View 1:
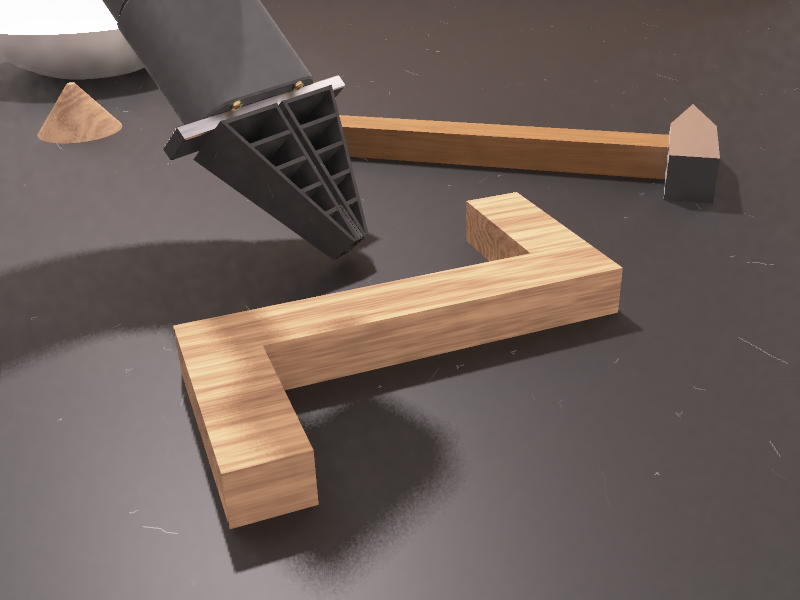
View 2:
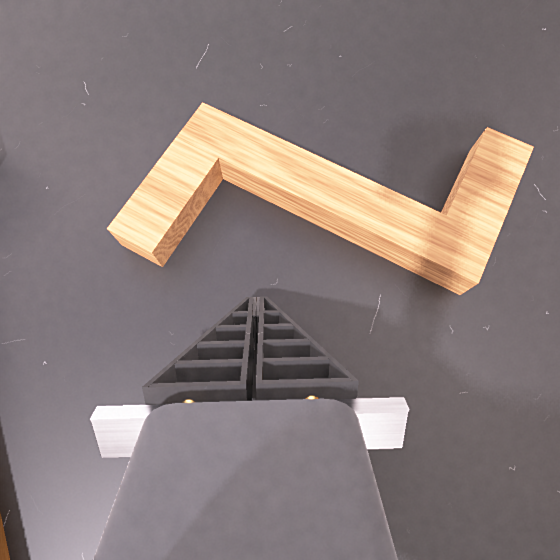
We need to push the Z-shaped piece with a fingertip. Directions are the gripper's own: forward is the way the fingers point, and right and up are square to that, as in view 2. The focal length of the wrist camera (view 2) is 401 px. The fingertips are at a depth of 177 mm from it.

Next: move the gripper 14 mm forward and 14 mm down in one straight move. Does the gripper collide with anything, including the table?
Yes

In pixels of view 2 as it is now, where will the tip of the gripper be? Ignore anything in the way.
[259, 323]

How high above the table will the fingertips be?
-13 mm
